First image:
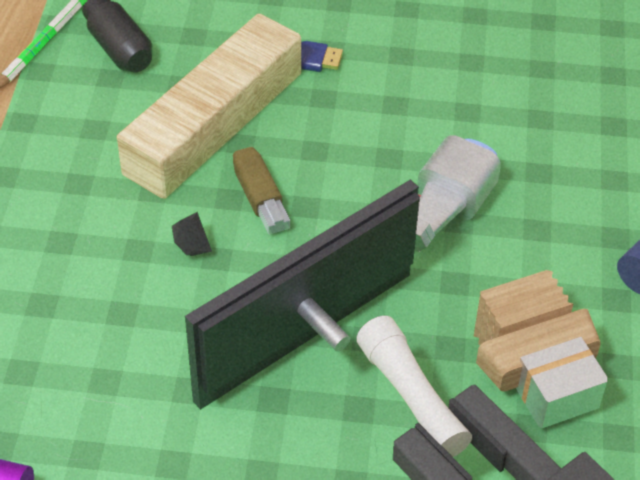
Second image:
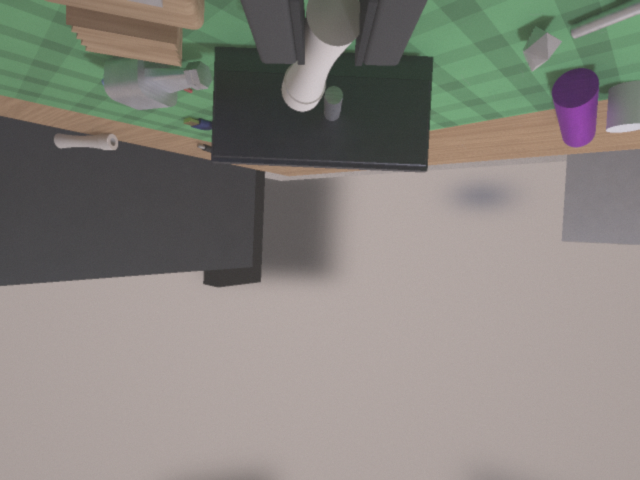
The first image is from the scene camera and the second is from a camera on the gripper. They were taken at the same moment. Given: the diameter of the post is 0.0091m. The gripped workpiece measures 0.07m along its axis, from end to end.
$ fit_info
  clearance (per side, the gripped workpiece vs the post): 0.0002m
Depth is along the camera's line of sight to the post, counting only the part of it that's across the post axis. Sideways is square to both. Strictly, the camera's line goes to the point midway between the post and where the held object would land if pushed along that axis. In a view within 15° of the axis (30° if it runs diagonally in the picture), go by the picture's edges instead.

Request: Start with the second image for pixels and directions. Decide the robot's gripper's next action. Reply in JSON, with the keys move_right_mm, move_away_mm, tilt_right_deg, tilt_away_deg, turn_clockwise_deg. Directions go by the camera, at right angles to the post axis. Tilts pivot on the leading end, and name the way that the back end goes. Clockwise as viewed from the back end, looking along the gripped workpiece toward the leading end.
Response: {"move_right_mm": 16.2, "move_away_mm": -0.8, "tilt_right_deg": -11, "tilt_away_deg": 3, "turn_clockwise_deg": 0}
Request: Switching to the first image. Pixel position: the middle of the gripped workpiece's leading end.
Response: (375, 330)
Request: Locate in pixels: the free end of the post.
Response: (342, 344)
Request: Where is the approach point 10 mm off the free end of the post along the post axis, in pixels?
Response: (356, 358)
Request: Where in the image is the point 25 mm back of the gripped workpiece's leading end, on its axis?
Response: (402, 370)
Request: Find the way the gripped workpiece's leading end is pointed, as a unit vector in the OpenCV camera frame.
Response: [-0.46, -0.66, 0.60]
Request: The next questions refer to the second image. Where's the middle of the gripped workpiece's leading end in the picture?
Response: (301, 91)
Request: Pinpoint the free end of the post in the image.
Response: (333, 95)
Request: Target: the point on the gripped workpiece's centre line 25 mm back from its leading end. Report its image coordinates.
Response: (309, 72)
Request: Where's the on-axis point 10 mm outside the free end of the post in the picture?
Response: (334, 87)
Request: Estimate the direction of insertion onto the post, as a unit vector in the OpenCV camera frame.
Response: [-0.01, -0.03, 1.00]
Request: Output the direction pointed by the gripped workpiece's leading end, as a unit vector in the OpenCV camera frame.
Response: [-0.20, -0.08, 0.98]
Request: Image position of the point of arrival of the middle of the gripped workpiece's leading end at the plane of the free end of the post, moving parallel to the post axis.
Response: (301, 94)
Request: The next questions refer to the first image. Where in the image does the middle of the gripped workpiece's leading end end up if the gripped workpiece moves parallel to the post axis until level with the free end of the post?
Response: (370, 325)
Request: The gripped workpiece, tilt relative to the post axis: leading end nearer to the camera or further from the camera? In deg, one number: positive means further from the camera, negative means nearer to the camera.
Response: 8
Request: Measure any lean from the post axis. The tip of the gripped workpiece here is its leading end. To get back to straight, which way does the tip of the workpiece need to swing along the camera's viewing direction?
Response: Toward the camera
